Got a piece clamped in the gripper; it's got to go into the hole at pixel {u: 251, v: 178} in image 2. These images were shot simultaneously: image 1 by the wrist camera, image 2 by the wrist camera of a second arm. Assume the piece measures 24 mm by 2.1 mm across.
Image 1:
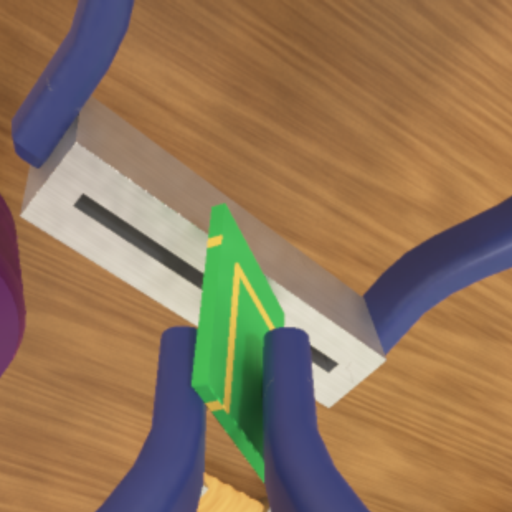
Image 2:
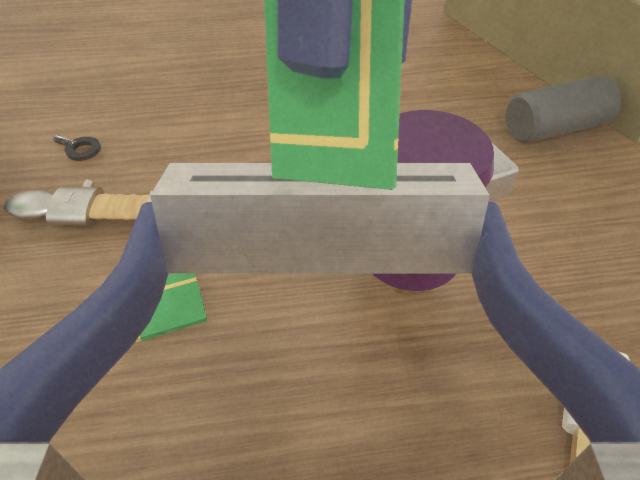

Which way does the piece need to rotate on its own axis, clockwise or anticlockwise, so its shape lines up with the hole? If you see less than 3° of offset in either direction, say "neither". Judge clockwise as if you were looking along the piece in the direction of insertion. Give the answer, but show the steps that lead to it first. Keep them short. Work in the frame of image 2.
Across its leading end, its midline runs from (274, 177) to (394, 189)
Matched to the hole, that would run from (265, 183) to (396, 182)
So it's rolled about 26° clockwise
So: Anticlockwise
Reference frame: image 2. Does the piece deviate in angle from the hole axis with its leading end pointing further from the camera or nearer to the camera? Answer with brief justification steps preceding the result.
If it were straight, the piece would be seen about 63° from end-on
It's seen about 77° from end-on
Its tail end leans 77 - 63 = 14° further from the camera, so its leading end points nearer to the camera
So: Nearer
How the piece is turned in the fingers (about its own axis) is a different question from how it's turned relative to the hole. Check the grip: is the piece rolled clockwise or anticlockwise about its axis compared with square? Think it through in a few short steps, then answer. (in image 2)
Across its leading end, its midline runs from (274, 177) to (394, 189)
Square in the fingers, that would run from (291, 173) to (380, 194)
So it's rolled about 23° anticlockwise
So: Anticlockwise
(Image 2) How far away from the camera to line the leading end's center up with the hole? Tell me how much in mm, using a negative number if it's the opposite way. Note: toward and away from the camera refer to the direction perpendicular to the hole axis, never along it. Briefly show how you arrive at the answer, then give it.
Image 2: leading end at (331, 182), hole at (251, 178)
Image 1: leading end at (250, 263), hole at (283, 335)
Let g be the gap along the axis, d the offset away from image 2's camera, and s the offset to the right in image 2
s ≈ 15.2 mm
In image 2 it looks -1.8 mm out along the axis: 0.9 g + 0.44 d - 0.04 s = -1.8
In image 1 it looks -2.4 mm across the axis (right is positive): -0.76 d - 0.65 s = -2.4
Solving: g = 3.5 mm, d = -9.8 mm
So: 9.8
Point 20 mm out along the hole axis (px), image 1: (302, 417)
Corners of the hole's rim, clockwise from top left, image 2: (192, 175), (312, 175), (312, 181), (189, 181)
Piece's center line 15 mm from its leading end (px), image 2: (331, 97)
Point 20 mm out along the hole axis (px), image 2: (243, 77)
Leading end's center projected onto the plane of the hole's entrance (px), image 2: (331, 199)
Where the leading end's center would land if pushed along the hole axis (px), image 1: (248, 250)
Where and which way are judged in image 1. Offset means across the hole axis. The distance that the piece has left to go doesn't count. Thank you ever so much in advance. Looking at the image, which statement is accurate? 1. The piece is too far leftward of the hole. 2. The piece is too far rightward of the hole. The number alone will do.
1
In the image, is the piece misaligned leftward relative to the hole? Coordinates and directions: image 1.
Yes
